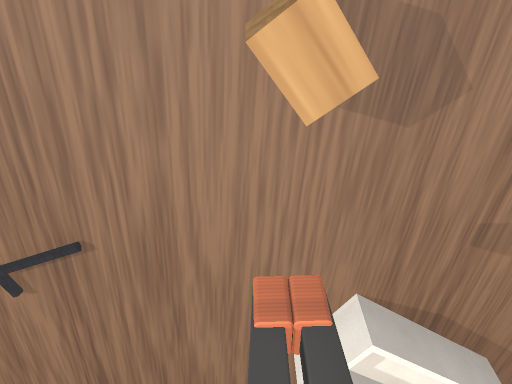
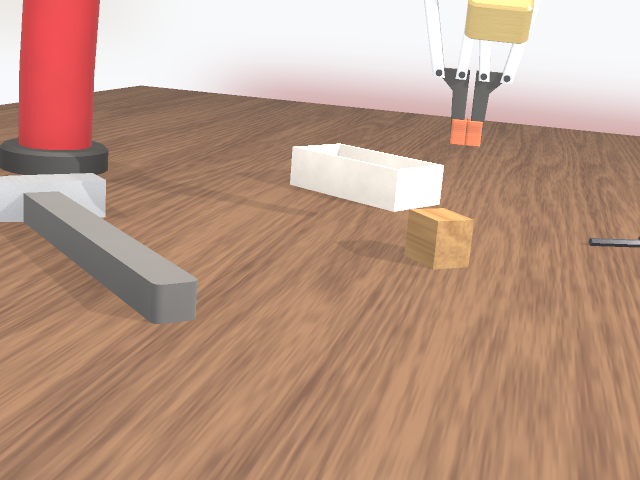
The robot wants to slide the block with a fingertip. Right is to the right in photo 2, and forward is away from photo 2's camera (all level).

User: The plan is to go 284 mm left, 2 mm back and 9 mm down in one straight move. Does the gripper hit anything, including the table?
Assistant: No
